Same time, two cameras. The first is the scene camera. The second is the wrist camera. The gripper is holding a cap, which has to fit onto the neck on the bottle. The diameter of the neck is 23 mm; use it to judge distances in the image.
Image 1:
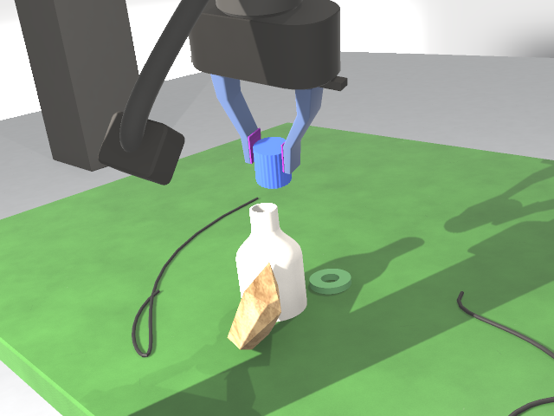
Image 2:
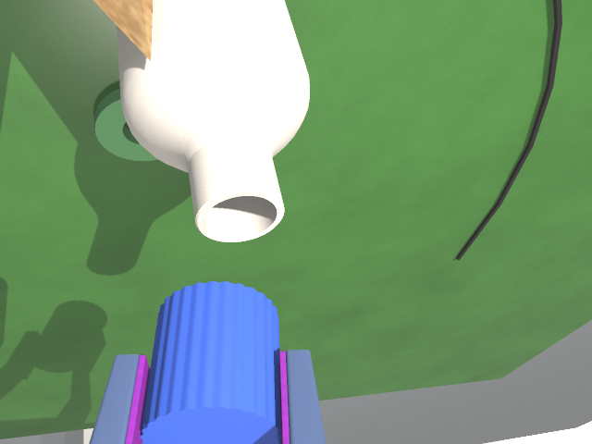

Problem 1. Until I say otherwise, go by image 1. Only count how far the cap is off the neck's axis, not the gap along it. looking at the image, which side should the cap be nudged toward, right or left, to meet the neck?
left
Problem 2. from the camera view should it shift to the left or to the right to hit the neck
to the left
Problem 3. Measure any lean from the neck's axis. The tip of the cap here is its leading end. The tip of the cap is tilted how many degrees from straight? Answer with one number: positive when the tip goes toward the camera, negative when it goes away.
-14°
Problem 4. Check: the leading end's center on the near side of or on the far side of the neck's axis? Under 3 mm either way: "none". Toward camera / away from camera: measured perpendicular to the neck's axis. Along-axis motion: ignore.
none
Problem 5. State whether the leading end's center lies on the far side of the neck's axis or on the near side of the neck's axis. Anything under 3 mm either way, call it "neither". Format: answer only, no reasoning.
neither
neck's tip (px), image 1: (263, 207)
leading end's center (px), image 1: (273, 178)
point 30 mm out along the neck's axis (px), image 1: (258, 172)
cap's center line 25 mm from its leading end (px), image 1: (271, 151)
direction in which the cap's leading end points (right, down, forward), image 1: [0.06, 0.81, 0.59]
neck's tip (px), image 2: (240, 218)
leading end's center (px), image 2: (219, 318)
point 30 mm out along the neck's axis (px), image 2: (261, 325)
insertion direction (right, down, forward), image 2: [-0.20, -0.82, 0.54]
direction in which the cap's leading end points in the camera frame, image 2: [-0.05, -0.71, 0.70]
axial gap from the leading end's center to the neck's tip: 23.4 mm
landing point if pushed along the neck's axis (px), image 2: (207, 238)
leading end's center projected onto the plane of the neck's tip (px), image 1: (277, 206)
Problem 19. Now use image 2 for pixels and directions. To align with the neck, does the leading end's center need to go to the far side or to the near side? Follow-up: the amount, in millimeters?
near side, 6.4 mm
